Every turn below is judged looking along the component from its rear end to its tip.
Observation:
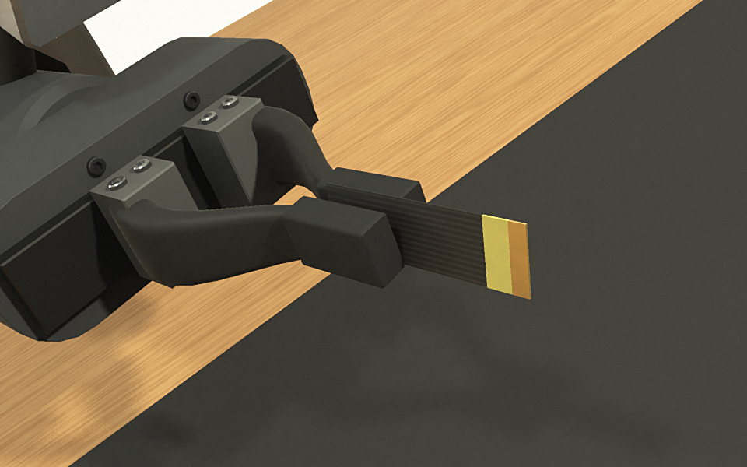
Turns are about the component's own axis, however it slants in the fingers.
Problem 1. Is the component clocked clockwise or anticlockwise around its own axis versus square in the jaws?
Anticlockwise
